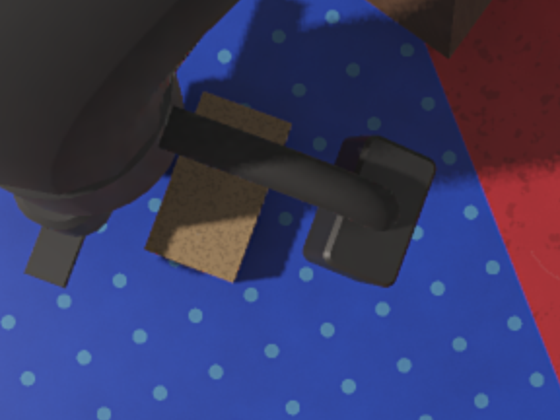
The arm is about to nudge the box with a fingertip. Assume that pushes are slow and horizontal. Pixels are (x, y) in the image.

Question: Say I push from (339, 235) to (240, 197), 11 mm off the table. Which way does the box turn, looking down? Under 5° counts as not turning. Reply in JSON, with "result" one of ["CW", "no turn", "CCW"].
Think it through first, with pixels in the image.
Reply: In the image, it goes mostly left.
The center of mass is at (218, 188).
The push's line passes through the center of mass.
Pushing left, through the center of mass, slides it with almost no turn.
Answer: {"result": "no turn"}
